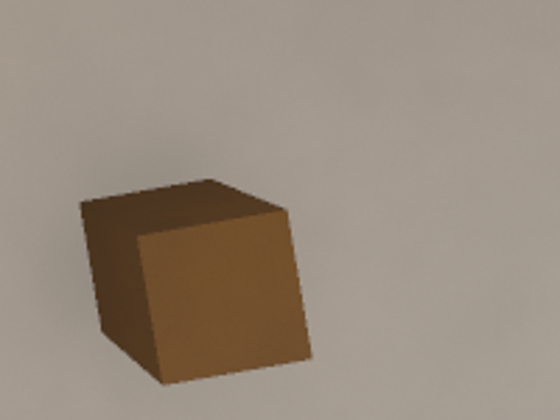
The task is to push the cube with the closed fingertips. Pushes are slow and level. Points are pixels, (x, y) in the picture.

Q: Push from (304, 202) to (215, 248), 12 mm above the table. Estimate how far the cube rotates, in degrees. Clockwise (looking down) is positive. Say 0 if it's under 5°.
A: 0

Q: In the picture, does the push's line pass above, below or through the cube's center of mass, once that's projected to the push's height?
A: Through it

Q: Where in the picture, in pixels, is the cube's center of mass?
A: (188, 275)

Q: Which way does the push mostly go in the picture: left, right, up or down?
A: left
